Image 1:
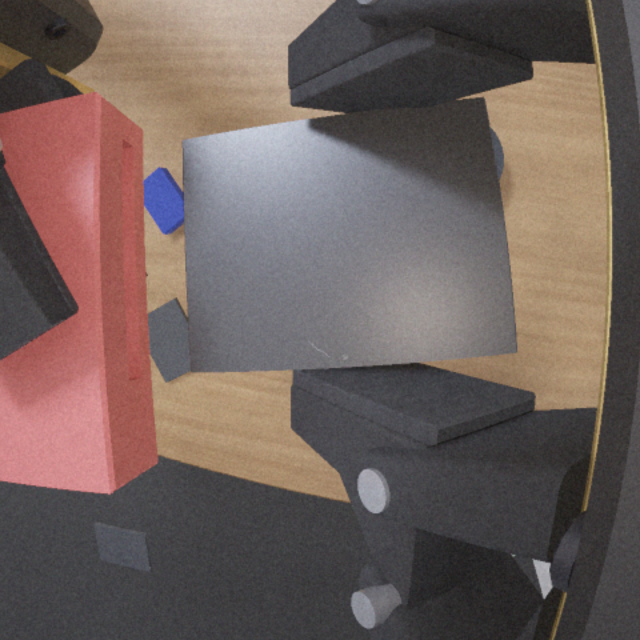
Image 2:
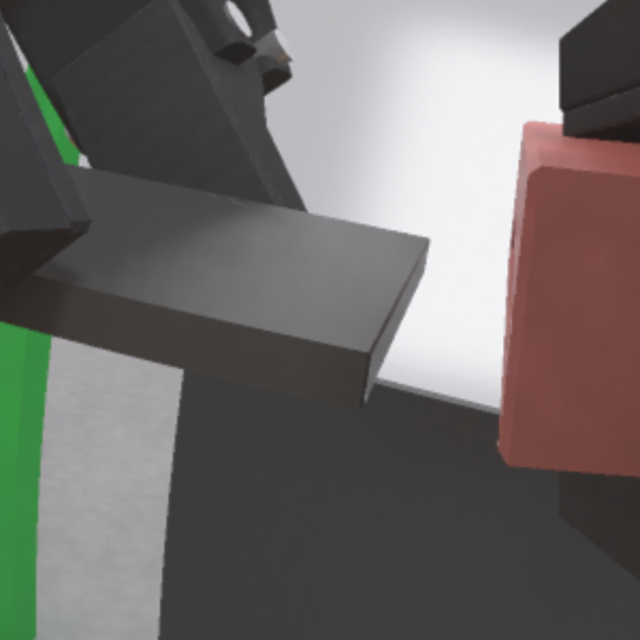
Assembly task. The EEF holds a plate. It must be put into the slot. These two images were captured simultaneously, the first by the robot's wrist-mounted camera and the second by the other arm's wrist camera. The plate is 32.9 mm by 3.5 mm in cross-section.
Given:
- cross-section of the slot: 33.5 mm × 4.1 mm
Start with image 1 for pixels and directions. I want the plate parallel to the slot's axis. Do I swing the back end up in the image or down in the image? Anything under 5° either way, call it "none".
none
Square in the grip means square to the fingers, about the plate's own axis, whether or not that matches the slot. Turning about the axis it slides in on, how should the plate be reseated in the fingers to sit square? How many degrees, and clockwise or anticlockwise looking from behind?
9 degrees anticlockwise
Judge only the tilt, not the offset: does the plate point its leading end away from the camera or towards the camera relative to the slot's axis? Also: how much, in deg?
6° away
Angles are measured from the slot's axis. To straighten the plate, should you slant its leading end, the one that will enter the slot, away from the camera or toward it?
toward
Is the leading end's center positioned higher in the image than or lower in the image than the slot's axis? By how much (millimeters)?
0 mm
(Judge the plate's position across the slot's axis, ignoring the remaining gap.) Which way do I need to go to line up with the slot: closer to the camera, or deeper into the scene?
Closer to the camera.
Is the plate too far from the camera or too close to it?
Too far from the camera, by 4 mm.
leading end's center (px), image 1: (189, 254)
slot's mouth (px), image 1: (129, 258)
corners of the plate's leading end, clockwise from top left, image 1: (181, 140), (191, 147), (200, 370), (190, 372)
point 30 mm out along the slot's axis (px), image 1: (349, 238)
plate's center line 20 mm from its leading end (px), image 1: (330, 239)
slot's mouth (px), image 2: (511, 264)
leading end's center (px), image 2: (404, 304)
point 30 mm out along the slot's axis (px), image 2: (128, 224)
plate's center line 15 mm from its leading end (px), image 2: (214, 263)
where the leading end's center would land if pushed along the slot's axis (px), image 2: (506, 314)
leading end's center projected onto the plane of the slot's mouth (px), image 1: (140, 258)
